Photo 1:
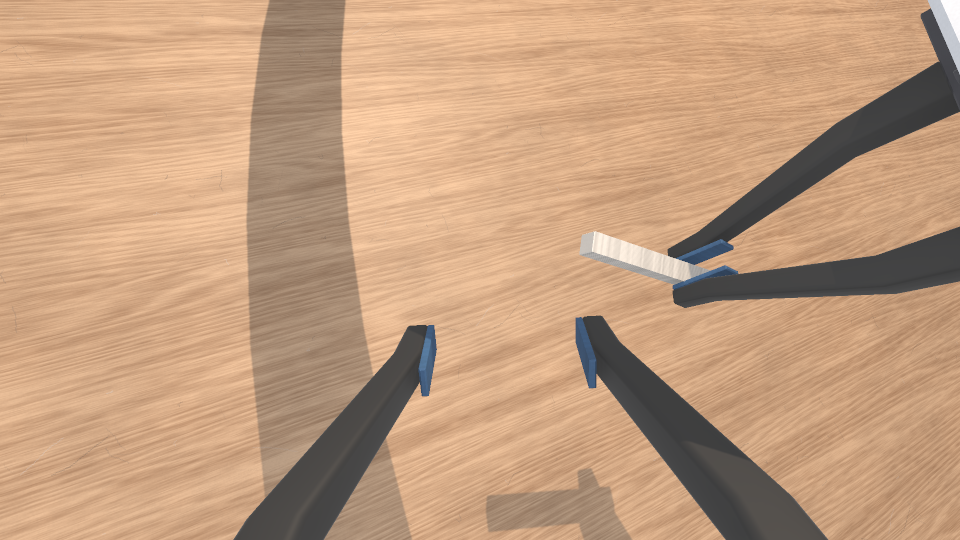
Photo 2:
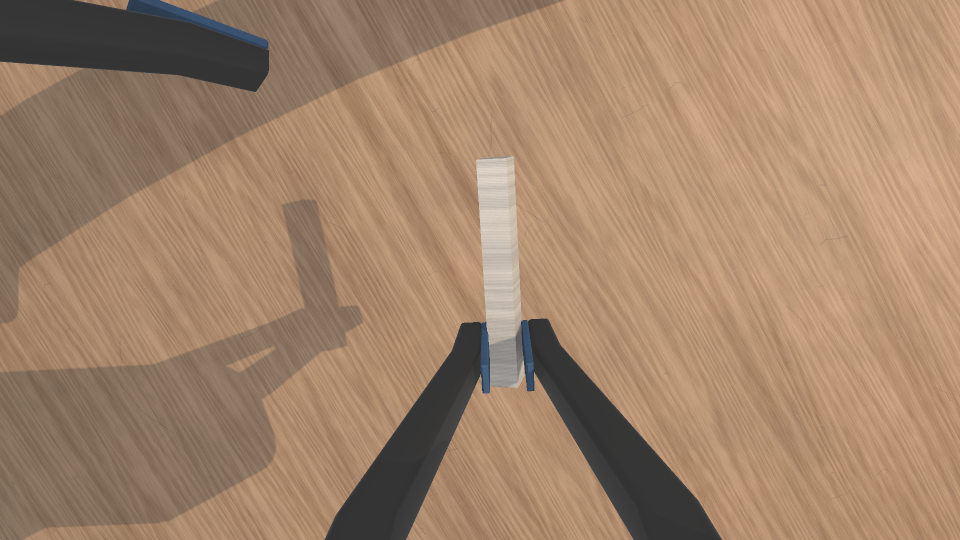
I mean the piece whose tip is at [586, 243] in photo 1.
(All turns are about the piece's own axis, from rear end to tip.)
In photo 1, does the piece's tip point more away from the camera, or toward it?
Toward
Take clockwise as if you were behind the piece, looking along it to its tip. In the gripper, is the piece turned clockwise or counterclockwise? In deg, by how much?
16° counterclockwise
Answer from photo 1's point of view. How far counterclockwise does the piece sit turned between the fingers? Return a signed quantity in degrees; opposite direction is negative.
-16
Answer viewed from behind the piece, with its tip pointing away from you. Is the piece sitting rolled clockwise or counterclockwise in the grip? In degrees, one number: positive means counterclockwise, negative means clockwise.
16
